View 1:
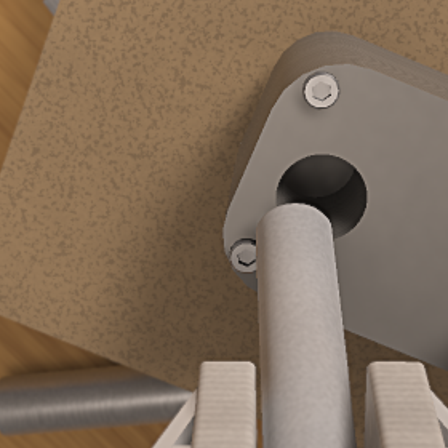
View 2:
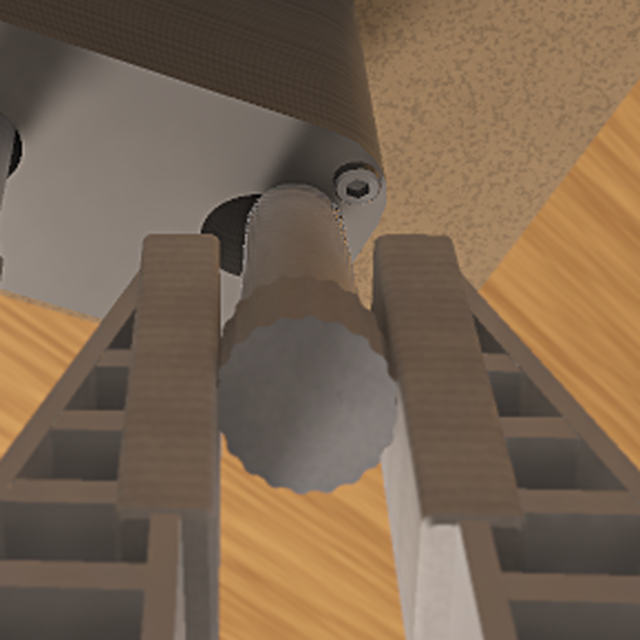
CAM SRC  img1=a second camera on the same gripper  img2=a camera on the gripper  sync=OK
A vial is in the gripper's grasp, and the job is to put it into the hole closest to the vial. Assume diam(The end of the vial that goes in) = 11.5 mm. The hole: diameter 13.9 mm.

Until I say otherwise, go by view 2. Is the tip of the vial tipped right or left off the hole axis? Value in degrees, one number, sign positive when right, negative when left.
+1
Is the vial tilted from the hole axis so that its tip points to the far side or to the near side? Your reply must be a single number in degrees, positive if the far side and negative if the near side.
+28
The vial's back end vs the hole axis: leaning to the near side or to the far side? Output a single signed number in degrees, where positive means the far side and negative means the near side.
-28
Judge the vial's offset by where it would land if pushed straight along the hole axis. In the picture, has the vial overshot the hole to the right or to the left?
It has overshot to the right.
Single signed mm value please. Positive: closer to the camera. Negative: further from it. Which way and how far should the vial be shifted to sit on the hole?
-3.5
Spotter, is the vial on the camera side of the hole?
Yes
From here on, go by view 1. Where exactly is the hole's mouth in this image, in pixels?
[321, 198]
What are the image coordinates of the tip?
[293, 227]
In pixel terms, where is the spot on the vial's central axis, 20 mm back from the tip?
[301, 335]
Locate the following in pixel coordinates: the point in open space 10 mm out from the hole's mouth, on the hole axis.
[324, 219]
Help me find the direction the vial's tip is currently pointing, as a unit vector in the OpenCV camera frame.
[0.02, -0.71, 0.70]
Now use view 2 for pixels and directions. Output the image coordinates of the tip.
[294, 229]
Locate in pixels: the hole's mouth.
[257, 237]
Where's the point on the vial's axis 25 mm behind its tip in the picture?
[299, 296]
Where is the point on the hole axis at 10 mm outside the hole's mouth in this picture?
[260, 299]
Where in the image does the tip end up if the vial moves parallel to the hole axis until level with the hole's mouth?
[293, 214]
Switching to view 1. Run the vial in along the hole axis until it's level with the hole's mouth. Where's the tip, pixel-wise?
[292, 221]
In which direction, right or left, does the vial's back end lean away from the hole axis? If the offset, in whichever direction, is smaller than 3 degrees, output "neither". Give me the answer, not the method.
neither
